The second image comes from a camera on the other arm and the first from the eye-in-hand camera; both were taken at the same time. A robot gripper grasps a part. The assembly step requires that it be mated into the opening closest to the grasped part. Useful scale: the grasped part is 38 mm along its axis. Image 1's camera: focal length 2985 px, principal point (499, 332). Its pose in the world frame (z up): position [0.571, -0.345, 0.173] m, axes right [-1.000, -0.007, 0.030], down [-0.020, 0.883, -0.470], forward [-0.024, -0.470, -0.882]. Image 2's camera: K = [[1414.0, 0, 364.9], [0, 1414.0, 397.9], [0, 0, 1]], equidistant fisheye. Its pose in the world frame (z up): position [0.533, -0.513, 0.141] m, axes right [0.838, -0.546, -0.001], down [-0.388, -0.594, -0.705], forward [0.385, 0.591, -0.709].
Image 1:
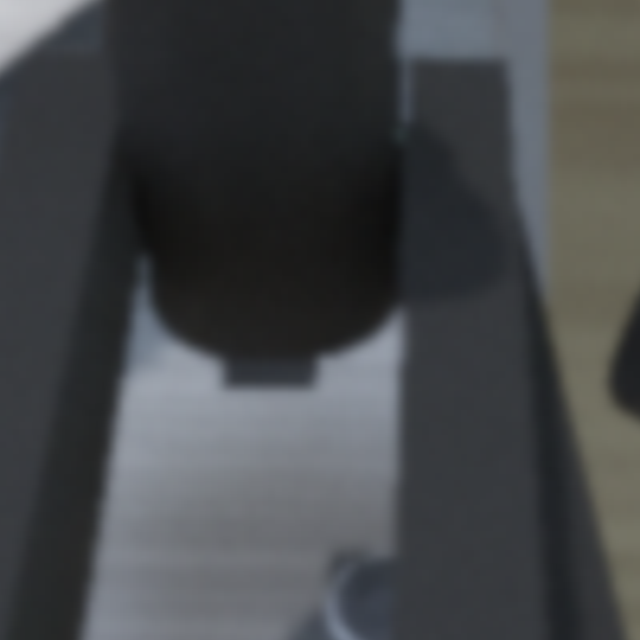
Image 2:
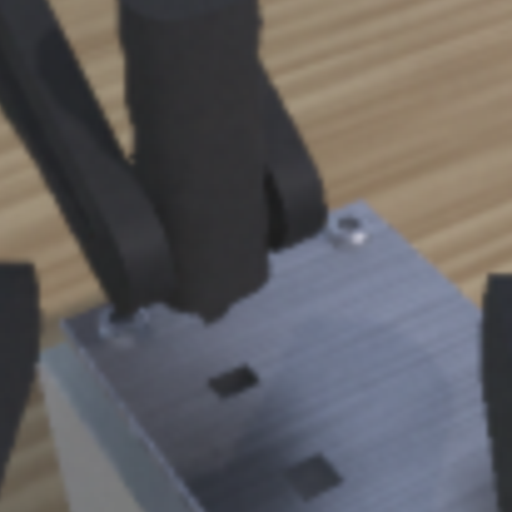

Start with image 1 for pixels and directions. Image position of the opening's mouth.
(270, 359)
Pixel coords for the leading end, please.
(282, 322)
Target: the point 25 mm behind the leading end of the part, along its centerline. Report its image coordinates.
(254, 32)
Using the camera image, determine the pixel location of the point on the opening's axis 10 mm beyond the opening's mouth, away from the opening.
(262, 264)
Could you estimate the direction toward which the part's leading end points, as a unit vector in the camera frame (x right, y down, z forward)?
[-0.02, 0.48, 0.88]
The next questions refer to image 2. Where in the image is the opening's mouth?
(233, 381)
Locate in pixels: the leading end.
(211, 318)
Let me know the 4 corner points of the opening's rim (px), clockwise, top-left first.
(205, 381), (245, 363), (262, 382), (221, 401)
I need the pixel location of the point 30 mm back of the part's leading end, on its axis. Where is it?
(192, 69)
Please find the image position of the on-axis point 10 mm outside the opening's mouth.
(227, 311)
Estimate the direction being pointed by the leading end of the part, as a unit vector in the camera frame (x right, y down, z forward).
[-0.01, 0.70, 0.71]
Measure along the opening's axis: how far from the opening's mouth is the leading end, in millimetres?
7.9 mm
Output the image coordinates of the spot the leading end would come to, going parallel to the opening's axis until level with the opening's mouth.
(216, 374)
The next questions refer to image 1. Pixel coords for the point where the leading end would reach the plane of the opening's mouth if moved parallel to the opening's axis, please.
(287, 395)
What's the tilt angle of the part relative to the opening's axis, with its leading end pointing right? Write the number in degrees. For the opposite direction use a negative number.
1
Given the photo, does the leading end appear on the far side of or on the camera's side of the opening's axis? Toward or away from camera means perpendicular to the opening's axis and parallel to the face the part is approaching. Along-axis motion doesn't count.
camera's side
